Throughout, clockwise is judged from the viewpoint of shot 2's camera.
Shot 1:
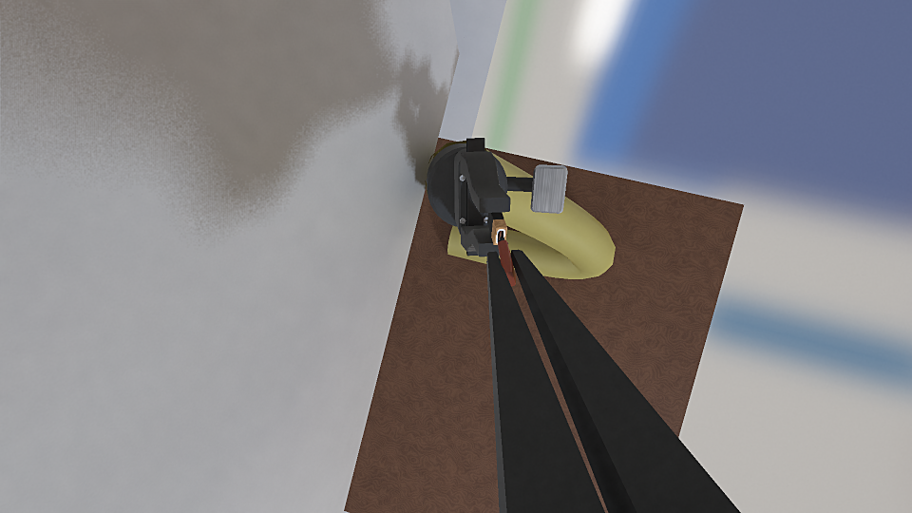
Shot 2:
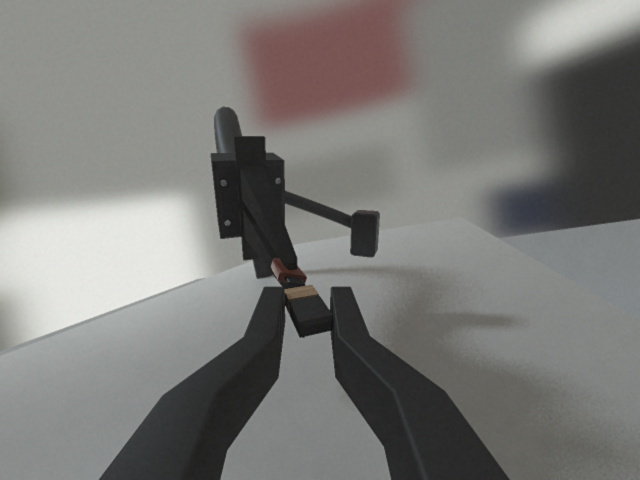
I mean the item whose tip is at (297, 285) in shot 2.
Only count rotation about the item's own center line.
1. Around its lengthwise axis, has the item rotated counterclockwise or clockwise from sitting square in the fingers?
clockwise
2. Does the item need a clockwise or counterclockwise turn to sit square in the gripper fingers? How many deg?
counterclockwise, 19 deg
